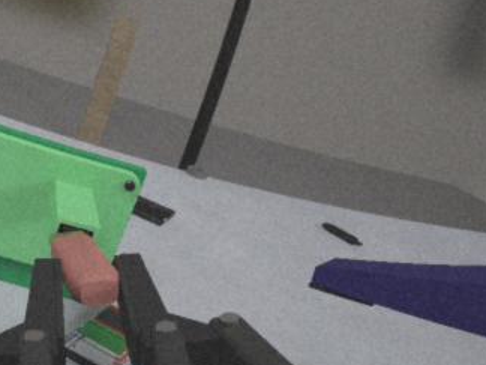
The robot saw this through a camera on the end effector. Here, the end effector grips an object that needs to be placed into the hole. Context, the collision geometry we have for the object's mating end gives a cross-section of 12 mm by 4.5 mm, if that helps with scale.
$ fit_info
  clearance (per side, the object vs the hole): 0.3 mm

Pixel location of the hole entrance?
[75, 233]
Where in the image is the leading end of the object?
[65, 237]
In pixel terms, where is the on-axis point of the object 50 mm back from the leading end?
[98, 291]
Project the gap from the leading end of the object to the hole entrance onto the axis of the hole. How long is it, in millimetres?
3.5 mm
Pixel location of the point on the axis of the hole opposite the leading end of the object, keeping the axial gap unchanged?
[75, 237]
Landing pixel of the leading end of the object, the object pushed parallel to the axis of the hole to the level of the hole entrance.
[65, 233]
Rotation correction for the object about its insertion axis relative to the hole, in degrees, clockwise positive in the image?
+20
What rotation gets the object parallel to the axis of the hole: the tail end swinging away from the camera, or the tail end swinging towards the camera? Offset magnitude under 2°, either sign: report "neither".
Away
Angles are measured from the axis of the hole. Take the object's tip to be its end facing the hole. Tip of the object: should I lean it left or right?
Right.
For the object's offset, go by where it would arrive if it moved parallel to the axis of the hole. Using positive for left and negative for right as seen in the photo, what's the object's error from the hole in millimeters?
+3.6 mm
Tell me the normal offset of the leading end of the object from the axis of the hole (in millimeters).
3.6 mm
